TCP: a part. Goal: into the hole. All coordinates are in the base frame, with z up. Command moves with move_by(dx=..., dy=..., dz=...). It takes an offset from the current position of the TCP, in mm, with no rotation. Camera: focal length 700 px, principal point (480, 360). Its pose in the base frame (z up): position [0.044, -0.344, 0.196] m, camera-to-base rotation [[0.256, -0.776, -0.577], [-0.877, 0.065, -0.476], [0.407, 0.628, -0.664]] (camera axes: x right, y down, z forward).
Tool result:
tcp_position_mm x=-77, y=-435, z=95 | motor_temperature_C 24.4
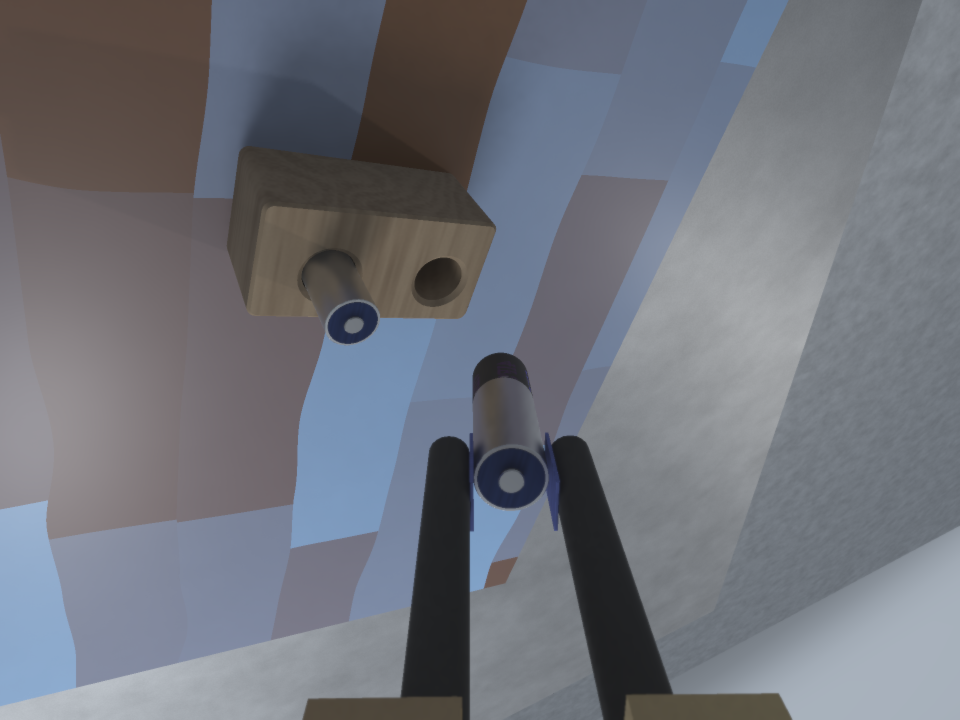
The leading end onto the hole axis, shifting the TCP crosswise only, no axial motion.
move_by(dx=2, dy=0, dz=0)
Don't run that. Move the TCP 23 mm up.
move_by(dx=0, dy=0, dz=23)
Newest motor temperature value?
24.4 C
